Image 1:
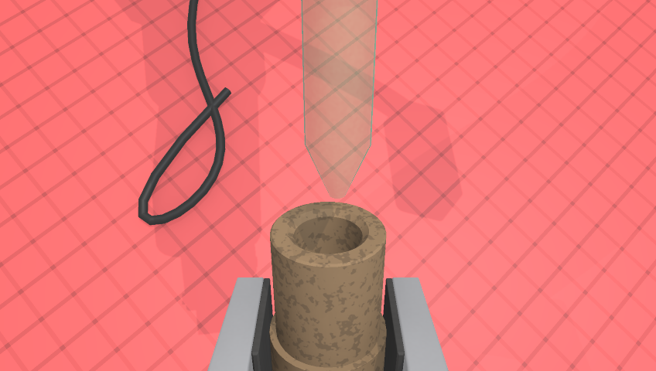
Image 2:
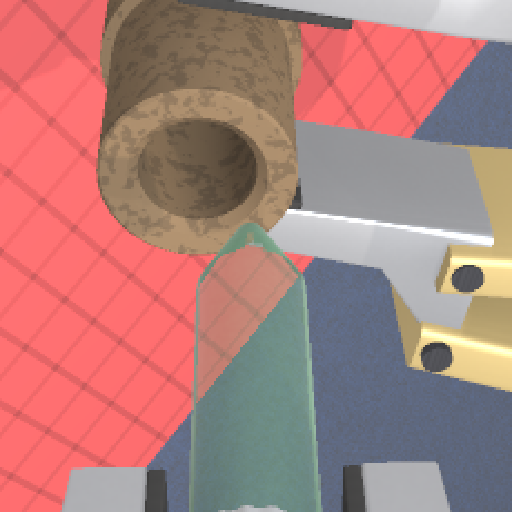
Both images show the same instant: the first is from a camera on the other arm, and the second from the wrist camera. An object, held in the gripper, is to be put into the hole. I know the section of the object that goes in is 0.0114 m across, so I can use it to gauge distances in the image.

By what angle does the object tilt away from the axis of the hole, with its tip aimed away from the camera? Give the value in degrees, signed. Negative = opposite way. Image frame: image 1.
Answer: 0.0

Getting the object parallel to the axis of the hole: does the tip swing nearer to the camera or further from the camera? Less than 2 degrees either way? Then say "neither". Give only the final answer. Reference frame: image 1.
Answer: neither

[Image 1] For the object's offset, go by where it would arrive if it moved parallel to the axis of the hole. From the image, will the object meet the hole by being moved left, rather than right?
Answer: Yes

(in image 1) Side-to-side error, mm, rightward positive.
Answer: 1.7 mm

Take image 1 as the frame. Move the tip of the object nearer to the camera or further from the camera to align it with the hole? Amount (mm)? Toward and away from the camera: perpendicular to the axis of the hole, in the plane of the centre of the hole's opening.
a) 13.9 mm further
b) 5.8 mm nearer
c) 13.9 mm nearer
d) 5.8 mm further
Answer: d
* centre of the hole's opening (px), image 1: (328, 229)
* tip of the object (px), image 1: (337, 194)
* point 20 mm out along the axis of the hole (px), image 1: (328, 137)
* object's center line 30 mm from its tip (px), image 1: (339, 22)
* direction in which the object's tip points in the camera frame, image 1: [0.00, 0.88, 0.47]
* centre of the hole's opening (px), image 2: (197, 177)
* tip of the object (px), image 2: (250, 232)
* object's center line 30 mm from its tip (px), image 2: (253, 429)
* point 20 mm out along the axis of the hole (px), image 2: (193, 286)
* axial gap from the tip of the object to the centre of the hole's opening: 11.3 mm
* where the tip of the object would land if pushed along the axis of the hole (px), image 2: (249, 173)
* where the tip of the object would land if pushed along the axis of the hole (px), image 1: (336, 246)
